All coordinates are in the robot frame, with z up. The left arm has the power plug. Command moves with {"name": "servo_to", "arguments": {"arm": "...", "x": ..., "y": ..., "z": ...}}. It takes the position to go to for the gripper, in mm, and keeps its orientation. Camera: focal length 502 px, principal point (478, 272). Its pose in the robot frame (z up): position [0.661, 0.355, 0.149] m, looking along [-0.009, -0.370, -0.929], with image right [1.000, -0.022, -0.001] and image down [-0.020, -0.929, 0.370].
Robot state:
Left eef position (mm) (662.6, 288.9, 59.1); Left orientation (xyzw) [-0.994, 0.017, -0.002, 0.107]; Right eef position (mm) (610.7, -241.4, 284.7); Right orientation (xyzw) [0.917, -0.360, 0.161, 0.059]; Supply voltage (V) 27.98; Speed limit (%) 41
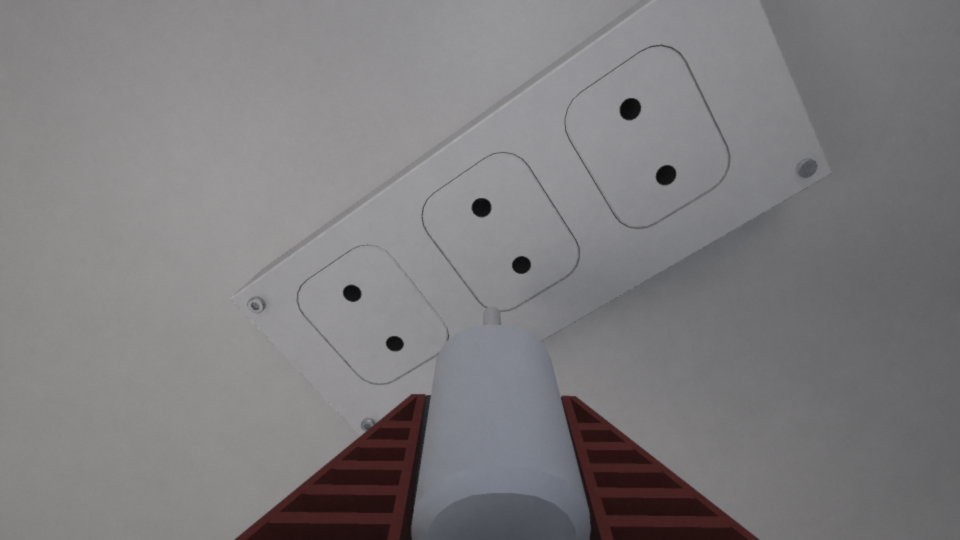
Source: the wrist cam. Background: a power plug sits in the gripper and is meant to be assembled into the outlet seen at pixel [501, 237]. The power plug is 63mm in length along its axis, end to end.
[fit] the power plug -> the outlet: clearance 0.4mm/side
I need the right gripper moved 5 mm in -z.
{"name": "servo_to", "arguments": {"arm": "right", "x": 610.7, "y": -241.4, "z": 279.7}}

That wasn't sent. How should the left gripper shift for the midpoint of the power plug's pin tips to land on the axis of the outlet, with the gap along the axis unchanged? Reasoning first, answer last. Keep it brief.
Now at (662.6, 288.9, 59.1)
Move by (3.5, 25.6, 0.0)
x: 662.6 + 3.5 = 666.1
y: 288.9 + 25.6 = 314.5
z: 59.1 + 0.0 = 59.1
Answer: {"name": "servo_to", "arguments": {"arm": "left", "x": 666.1, "y": 314.5, "z": 59.1}}
